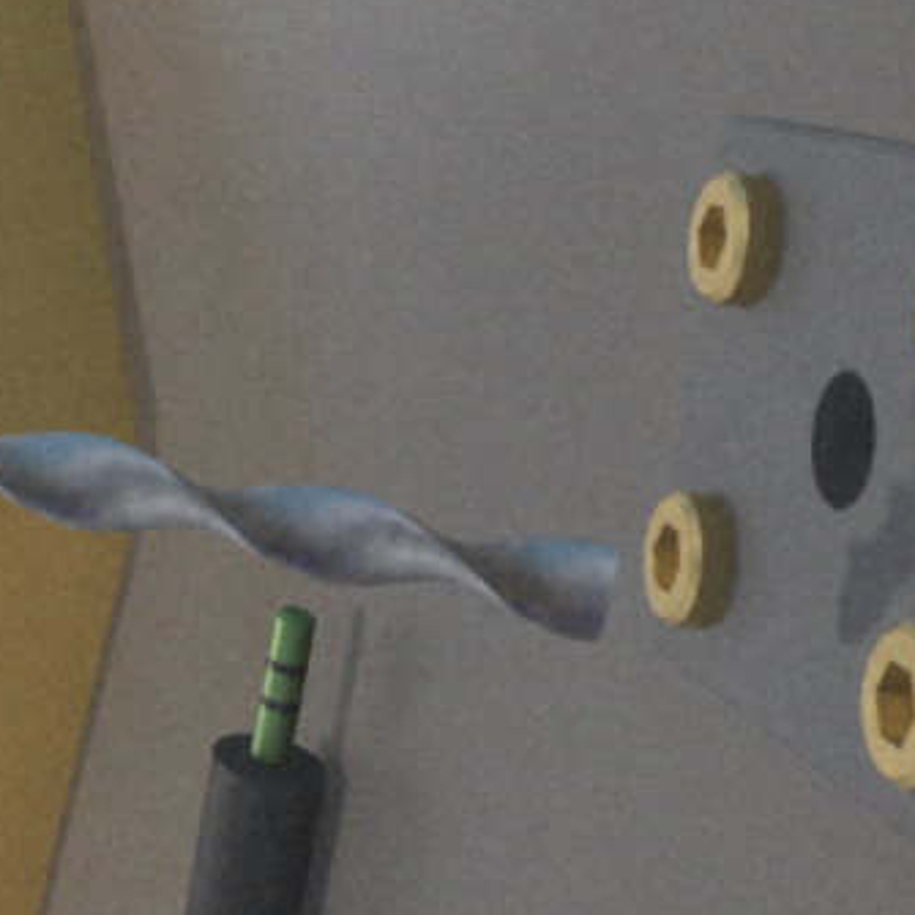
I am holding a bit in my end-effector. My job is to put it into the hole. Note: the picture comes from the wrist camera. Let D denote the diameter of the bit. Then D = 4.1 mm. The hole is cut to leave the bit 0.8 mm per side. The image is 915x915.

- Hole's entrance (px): (842, 439)
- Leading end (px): (605, 595)
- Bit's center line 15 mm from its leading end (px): (243, 516)
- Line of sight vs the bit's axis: 77°
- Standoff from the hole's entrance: 8.4 mm
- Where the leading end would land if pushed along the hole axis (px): (807, 620)
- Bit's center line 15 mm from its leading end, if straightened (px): (246, 551)
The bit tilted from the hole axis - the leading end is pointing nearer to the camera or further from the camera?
Nearer
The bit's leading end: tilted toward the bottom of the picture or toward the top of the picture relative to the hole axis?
Down
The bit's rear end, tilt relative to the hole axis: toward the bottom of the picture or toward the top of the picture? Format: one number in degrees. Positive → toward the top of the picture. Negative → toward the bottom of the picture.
+5
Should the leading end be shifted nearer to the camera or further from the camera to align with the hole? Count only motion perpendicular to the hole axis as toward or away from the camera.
Nearer
